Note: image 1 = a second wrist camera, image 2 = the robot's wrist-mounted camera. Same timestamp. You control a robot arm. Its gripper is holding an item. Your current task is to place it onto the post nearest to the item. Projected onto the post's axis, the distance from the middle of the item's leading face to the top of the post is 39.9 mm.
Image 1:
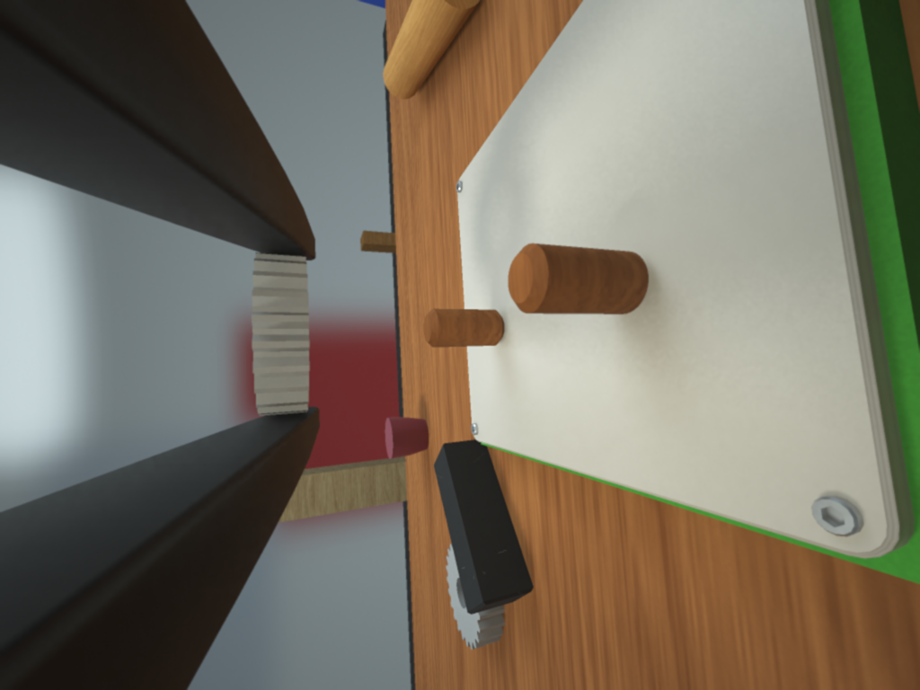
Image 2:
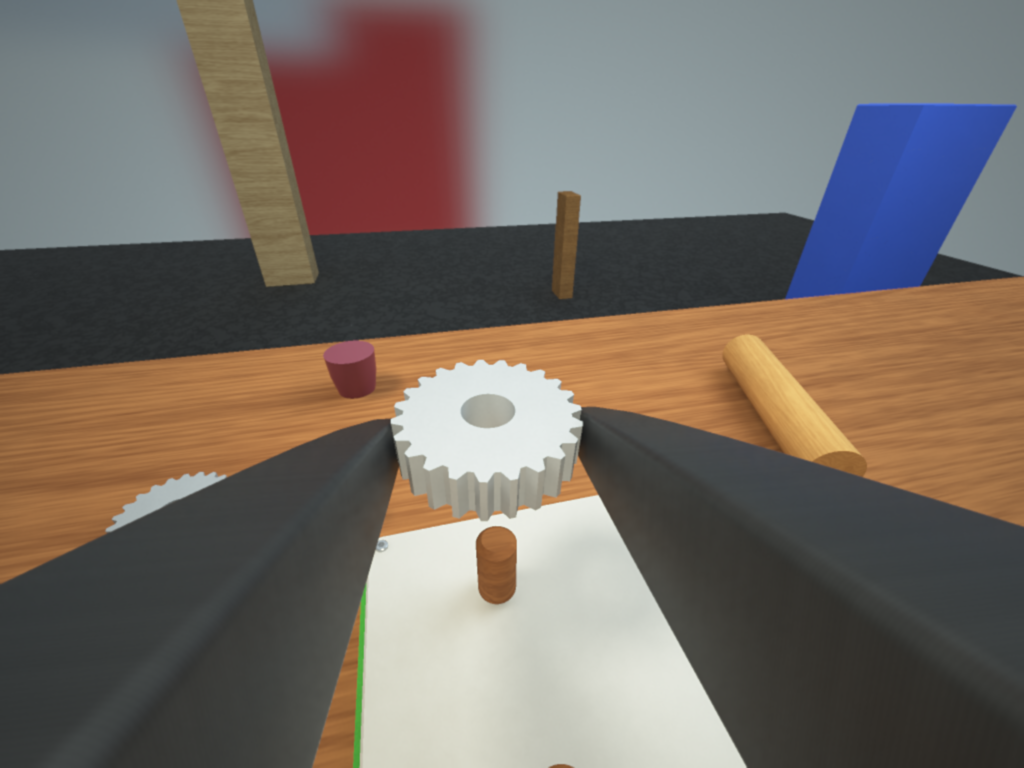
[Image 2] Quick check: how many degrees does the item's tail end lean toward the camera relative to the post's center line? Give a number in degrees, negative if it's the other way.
2.7
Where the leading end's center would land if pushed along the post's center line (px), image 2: (491, 541)
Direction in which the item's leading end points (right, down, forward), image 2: [-0.02, 0.81, 0.58]
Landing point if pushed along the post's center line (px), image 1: (428, 332)
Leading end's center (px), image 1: (305, 334)

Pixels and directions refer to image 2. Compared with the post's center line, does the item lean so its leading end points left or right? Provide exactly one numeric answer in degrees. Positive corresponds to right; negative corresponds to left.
-0.8
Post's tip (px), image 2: (496, 538)
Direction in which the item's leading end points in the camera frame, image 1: [0.91, -0.01, 0.40]
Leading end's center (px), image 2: (488, 447)
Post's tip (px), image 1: (427, 328)

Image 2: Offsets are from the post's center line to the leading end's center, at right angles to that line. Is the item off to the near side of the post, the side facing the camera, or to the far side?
near

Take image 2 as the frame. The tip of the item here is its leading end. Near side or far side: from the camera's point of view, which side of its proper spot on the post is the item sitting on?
Near side
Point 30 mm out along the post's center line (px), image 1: (338, 328)
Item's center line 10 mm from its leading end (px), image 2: (488, 419)
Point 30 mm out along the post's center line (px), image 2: (494, 471)
